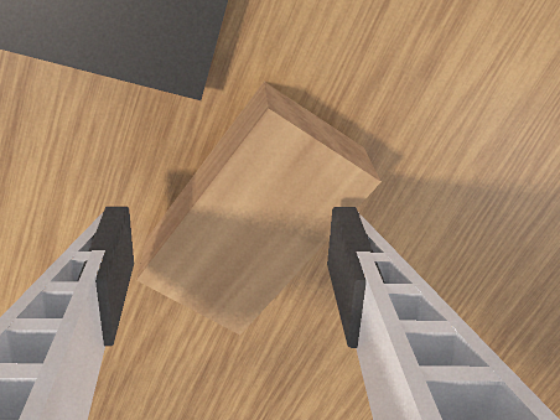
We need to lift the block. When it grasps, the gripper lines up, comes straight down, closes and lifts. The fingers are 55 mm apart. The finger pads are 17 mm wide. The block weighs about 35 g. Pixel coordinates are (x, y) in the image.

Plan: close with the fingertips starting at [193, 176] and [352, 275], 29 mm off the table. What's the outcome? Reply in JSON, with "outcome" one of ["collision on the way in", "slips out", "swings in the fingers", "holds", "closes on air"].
{"outcome": "closes on air"}
